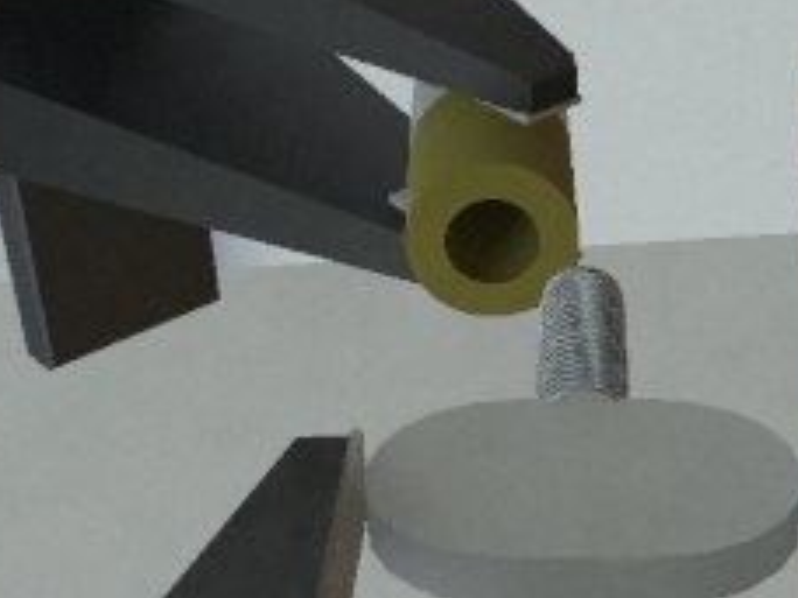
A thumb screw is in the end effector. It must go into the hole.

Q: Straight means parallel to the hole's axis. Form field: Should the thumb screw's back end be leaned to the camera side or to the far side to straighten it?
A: The back end should be leaned 6° to the far side.
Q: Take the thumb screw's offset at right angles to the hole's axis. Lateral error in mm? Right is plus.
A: 6.2 mm
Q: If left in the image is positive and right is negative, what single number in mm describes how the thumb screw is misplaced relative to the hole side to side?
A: -6.2 mm
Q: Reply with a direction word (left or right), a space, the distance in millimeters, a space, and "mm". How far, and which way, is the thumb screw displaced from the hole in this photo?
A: right 6.2 mm
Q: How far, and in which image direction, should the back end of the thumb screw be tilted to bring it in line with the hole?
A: 3° to the right
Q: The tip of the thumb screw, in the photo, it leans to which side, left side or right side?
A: right
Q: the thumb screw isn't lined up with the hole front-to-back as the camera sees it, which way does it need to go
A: forward, toward the camera
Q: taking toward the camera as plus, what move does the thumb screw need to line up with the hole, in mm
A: +0.9 mm
